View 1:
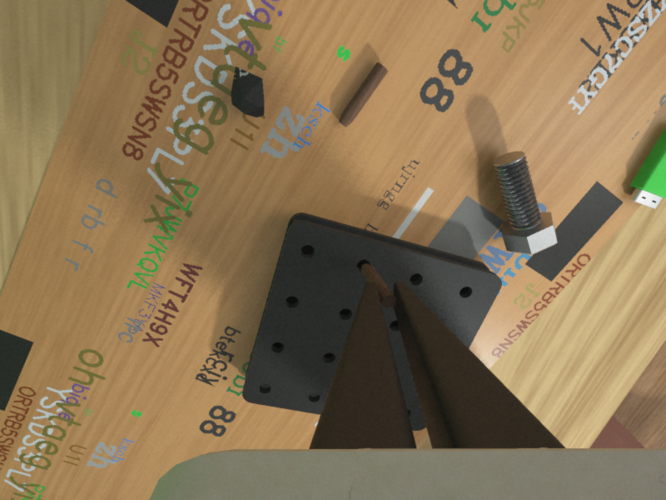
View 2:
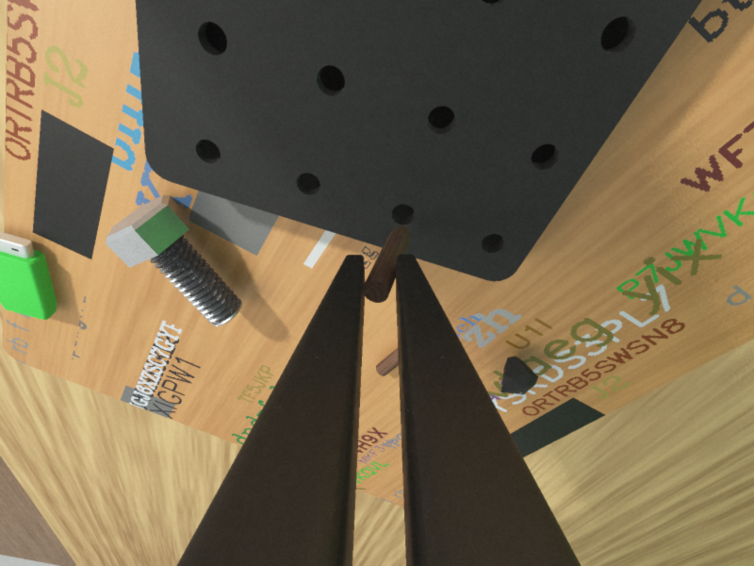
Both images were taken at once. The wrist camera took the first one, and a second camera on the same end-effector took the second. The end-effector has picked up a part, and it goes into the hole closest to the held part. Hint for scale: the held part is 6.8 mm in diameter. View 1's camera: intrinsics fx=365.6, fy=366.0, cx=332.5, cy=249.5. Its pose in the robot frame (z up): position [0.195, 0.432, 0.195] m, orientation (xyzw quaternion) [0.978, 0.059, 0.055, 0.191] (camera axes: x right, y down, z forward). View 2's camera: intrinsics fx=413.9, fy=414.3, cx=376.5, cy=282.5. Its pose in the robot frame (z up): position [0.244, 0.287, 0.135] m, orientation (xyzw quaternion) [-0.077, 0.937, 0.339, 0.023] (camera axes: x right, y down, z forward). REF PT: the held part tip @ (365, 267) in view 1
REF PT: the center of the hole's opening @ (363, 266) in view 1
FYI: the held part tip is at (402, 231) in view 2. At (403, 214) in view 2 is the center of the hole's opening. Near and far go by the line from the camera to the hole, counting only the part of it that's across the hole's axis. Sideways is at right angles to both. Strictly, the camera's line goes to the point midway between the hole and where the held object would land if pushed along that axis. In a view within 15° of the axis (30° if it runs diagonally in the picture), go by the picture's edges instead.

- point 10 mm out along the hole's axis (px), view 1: (366, 274)
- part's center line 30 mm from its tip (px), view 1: (387, 298)
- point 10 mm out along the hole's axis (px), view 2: (401, 231)
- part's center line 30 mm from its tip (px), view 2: (377, 286)
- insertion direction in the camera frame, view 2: [0.09, -0.63, 0.77]
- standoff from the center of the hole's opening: 7 mm
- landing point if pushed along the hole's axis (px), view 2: (403, 220)
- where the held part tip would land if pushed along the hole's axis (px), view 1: (363, 262)
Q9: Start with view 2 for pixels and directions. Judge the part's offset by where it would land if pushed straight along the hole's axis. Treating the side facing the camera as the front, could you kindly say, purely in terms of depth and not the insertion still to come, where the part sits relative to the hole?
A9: Behind it
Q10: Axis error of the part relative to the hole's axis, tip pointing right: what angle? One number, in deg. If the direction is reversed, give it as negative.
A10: 10
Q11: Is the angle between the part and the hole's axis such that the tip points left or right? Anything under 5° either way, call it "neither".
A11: right
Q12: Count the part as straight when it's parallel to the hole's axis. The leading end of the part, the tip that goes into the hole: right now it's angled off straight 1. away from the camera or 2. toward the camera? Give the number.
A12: 1
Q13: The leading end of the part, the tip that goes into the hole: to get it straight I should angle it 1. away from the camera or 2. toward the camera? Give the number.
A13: 2
